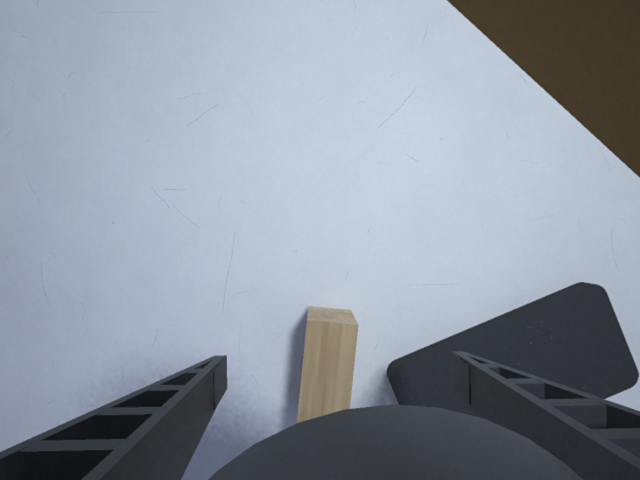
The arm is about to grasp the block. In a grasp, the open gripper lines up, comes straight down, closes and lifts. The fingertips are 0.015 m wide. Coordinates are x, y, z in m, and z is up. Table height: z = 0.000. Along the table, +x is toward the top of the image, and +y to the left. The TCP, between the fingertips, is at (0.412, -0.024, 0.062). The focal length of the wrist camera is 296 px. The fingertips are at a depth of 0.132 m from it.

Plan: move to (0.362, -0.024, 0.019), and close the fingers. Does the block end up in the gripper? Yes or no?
Yes

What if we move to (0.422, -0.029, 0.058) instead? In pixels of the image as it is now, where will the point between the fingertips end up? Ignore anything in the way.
(350, 344)

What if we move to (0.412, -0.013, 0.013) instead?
(314, 334)

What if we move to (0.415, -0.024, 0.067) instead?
(340, 369)

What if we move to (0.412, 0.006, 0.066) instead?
(271, 374)

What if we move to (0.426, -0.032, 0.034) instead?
(350, 320)

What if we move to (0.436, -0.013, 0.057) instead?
(315, 314)

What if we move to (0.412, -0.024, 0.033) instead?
(335, 345)

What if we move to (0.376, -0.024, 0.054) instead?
(338, 438)
